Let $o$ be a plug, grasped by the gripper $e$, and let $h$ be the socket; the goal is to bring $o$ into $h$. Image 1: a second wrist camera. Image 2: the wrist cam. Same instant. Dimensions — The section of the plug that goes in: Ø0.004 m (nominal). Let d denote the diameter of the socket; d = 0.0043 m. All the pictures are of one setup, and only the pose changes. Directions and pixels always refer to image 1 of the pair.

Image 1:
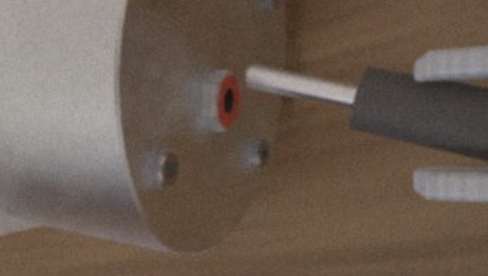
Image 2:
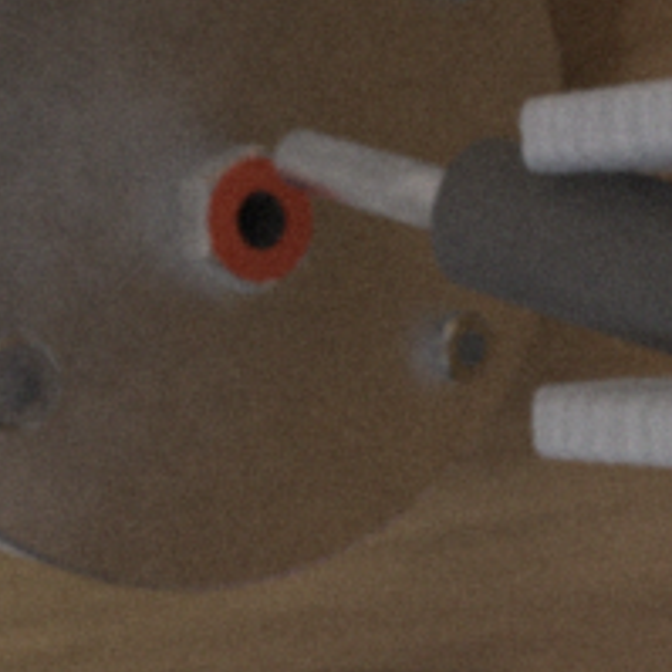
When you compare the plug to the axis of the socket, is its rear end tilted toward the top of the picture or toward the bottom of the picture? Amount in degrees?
Down, 10 deg
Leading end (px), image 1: (247, 74)
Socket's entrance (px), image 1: (228, 101)

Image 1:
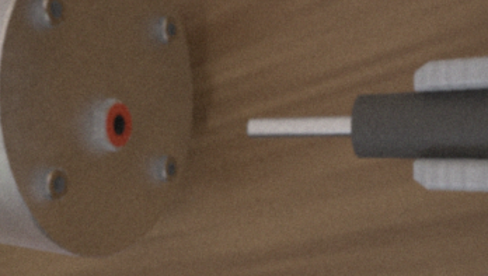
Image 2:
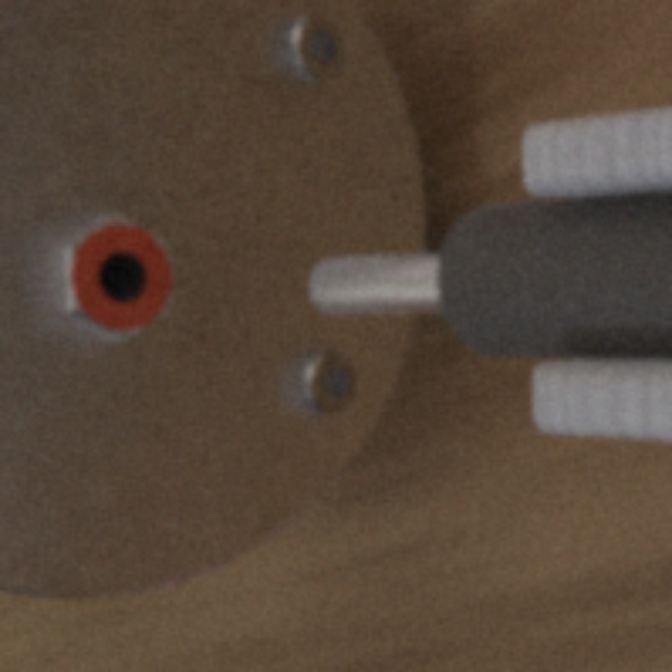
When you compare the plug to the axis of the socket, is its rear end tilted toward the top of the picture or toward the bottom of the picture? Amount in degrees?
Up, 1 deg
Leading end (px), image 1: (250, 128)
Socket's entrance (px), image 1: (119, 124)

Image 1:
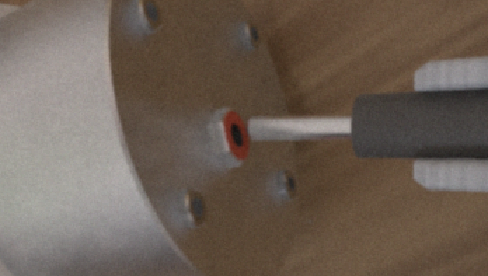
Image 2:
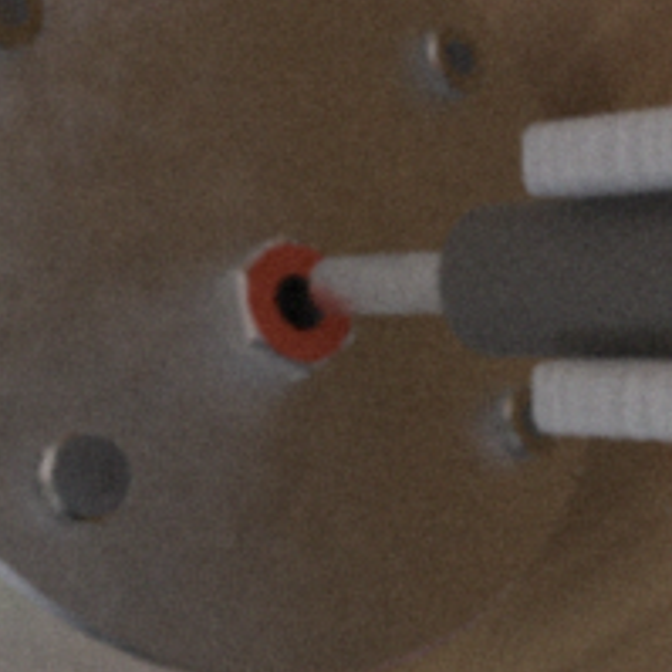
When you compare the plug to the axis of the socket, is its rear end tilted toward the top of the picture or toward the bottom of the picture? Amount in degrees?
Down, 14 deg
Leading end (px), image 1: (250, 128)
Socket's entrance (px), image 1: (236, 135)
